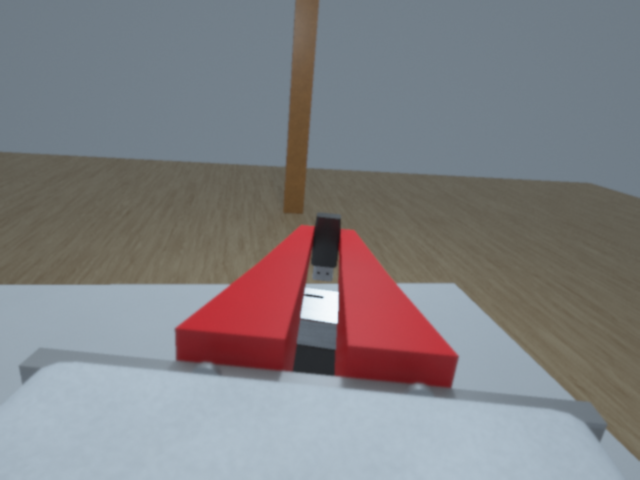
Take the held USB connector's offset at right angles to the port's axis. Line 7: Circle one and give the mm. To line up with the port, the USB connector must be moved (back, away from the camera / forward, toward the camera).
Back, away from the camera, 3.6 mm
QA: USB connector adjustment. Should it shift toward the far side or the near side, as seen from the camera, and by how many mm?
Far side, 3.6 mm
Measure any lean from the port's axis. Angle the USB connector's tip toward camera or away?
away
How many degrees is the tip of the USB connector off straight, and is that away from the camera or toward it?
4°, toward the camera
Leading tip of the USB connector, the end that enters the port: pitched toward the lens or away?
Toward the lens
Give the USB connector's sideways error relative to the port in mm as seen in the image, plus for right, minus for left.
+2.7 mm
